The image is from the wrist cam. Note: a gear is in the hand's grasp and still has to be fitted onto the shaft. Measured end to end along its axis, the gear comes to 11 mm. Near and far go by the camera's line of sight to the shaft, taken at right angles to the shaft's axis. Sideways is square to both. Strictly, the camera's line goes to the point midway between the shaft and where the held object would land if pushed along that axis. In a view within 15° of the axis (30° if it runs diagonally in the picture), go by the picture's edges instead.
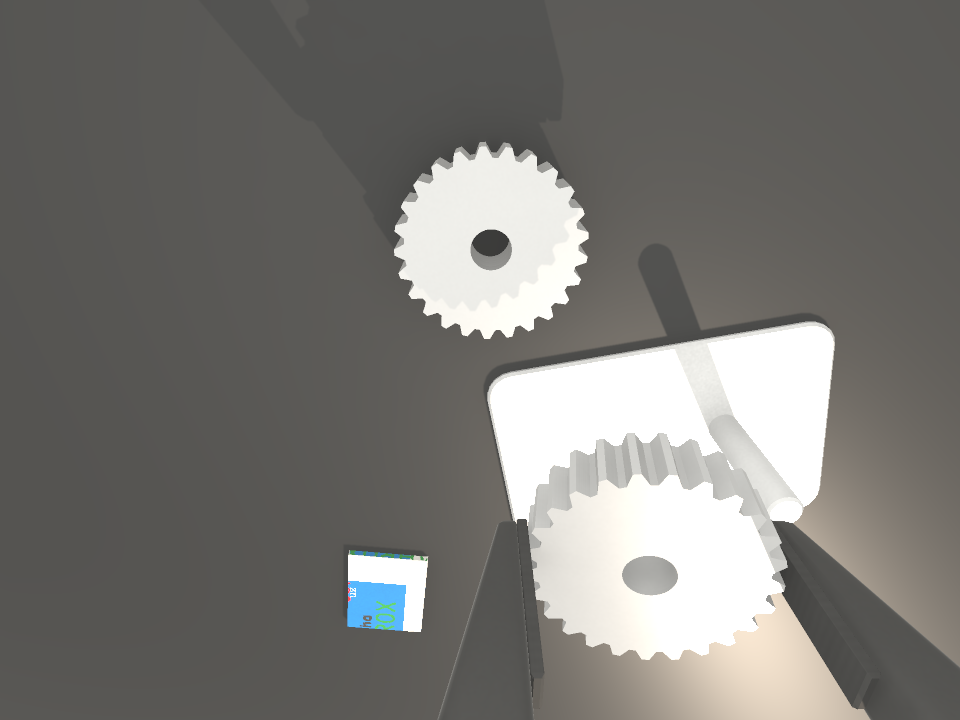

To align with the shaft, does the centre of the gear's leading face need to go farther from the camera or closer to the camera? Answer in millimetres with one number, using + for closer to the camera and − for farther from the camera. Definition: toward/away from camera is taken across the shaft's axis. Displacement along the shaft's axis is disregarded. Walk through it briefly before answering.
Leading end at (642, 527), shaft at (786, 513)
Gap along the axis ≈ 13.5 mm
Pushed straight on, it lands at (624, 479)
Its miss has a component of 96.2 px closer to the camera
Scale that way ≈ 3.72 px/mm
Offset = 96.2 / 3.72 = 25.9 mm
Answer: -25.9

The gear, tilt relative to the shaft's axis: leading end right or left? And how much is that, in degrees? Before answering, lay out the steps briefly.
Leading end at (642, 527)
10 mm back along its center line: (649, 570)
If it were straight, that would be at (658, 571)
The difference has a component of 8.0 px left
At about 6.11 px/mm, that's 8.0 / 6.11 = 1.3 mm
Its rear end leans asin(1.3 / 10) = 7° that way, so its leading end points right
Answer: 7° right
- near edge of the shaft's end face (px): (780, 502)
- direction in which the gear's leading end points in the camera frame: [0.15, -0.44, 0.89]
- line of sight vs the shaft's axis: 49°
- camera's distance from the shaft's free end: 13.5 cm
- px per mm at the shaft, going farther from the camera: 3.5
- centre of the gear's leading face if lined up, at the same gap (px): (822, 563)
